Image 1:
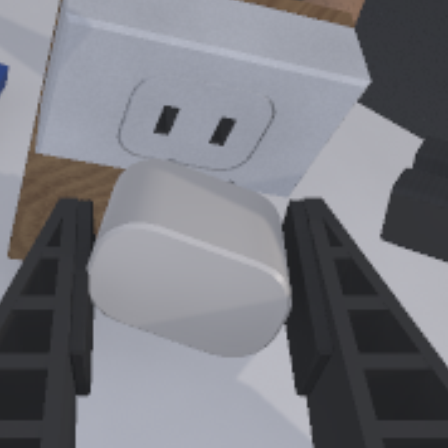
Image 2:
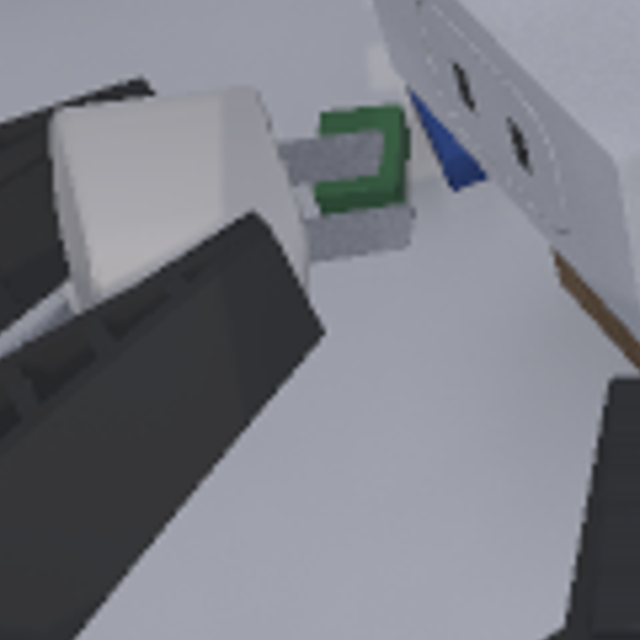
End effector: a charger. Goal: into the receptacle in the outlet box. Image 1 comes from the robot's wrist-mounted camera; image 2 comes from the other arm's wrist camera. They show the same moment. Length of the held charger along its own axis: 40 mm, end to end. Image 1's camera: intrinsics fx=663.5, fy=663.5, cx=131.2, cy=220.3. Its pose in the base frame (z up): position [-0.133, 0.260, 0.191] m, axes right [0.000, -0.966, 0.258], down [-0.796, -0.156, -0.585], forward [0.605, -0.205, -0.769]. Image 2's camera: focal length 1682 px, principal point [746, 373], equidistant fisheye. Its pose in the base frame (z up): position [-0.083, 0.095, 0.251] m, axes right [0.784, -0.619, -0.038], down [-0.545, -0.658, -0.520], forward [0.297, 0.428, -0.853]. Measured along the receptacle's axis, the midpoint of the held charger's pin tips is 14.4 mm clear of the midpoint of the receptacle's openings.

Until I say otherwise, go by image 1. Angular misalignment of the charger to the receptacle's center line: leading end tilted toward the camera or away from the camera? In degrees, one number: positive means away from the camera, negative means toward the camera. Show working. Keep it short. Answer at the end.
If it were straight, the charger would be seen about 50° from end-on
It's seen about 26° from end-on
Its back end leans 50 - 26 = 24° toward the camera, so its leading end points away from the camera
Answer: 24

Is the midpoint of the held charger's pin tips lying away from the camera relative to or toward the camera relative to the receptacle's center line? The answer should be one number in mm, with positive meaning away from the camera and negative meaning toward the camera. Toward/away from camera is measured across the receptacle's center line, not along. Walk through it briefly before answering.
Image 1: leading end at [197, 182], receptacle at [194, 126]
Image 2: leading end at [396, 188], receptacle at [491, 116]
Let g be the gap along the axis, d the offset away from image 1's camera, and s the offset to the right in image 1
s ≈ -0.4 mm
In image 1 it looks 11.4 mm out along the axis: 0.71 g + 0.71 d = 11.4
In image 2 it looks 1.3 mm across the axis (down is positive): 0.88 d + 0.47 s = 1.3
Solving: g = 14.4 mm, d = 1.7 mm
Answer: 1.7

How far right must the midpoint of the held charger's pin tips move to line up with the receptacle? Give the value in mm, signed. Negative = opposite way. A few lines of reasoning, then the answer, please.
Leading end at [197, 182], receptacle at [194, 126]
Gap along the axis ≈ 14.4 mm
Pushed straight in, it lands at [193, 131]
Its miss has a component of 1.9 px left
Scale that way ≈ 4.66 px/mm
Offset = 1.9 / 4.66 = 0.4 mm
Answer: 0.4

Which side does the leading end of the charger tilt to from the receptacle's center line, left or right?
right

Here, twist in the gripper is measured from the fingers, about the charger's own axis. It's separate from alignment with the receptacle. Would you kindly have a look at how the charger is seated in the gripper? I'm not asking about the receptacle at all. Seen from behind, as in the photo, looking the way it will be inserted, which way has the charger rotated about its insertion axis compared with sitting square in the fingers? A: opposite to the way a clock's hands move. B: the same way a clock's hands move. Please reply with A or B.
B

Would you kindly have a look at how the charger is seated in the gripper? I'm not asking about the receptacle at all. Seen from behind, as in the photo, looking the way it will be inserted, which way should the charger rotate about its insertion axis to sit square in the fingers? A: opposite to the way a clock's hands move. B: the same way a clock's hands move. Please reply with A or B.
A

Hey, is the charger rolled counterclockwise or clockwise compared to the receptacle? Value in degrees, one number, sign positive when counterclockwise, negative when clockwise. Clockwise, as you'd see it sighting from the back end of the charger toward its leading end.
-2
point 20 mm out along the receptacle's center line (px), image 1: [200, 198]
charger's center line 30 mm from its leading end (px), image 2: [152, 223]
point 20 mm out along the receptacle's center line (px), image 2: [353, 202]
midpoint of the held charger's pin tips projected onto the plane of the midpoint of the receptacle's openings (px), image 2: [494, 127]
